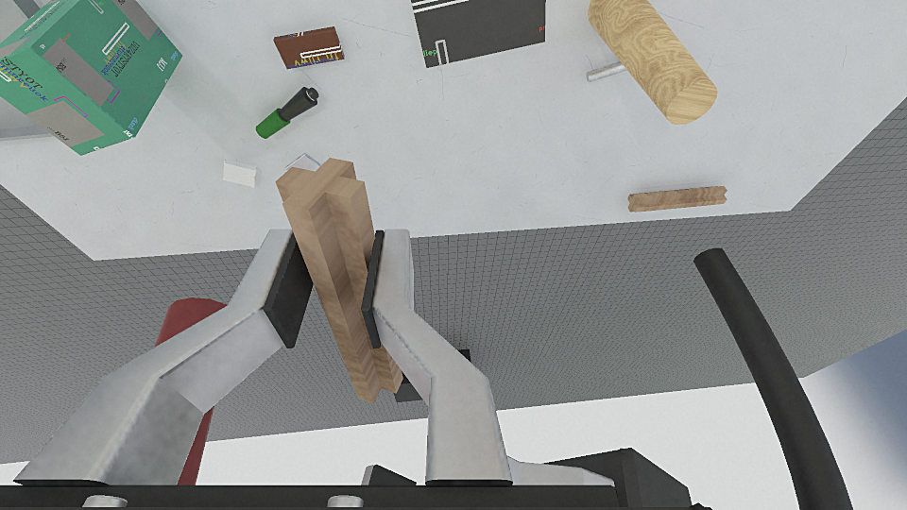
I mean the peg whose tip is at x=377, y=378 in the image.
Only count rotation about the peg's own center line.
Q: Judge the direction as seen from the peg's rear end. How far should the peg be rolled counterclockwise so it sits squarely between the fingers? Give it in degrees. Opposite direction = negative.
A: +19
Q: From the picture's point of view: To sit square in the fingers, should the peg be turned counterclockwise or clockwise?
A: counterclockwise
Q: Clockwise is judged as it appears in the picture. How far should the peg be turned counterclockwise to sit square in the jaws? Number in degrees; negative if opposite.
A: +19
